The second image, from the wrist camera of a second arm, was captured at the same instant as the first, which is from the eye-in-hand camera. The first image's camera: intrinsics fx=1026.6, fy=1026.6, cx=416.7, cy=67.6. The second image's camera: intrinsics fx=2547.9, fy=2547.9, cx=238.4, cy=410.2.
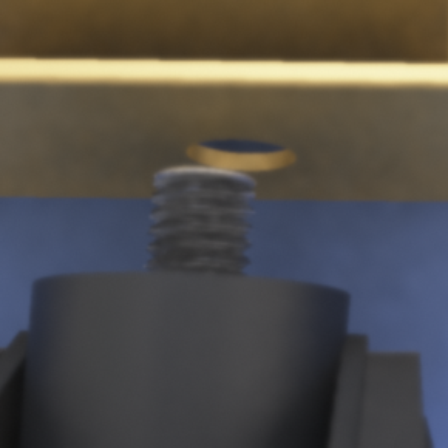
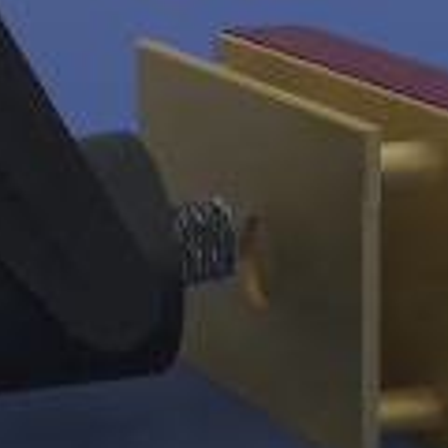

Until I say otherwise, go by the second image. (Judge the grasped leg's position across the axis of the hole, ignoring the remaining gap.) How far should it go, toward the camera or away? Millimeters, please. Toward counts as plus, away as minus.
+2.1 mm
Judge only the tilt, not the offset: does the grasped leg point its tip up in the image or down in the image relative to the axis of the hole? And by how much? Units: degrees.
up, 3°
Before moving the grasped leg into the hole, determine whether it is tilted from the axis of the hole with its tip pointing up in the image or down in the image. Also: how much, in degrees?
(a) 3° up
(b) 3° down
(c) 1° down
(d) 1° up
a
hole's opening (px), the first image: [241, 155]
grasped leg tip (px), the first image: [205, 176]
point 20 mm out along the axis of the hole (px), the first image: [226, 362]
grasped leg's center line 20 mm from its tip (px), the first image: [187, 393]
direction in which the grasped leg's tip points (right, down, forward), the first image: [0.02, -0.95, 0.32]
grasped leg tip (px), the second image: [224, 238]
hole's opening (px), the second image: [257, 263]
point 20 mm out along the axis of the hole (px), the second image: [97, 281]
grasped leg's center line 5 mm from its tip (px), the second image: [184, 244]
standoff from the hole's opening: 3.0 mm
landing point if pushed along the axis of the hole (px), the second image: [247, 235]
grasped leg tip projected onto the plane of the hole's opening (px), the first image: [208, 147]
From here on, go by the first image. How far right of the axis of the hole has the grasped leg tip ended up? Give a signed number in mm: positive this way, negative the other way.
-3.3
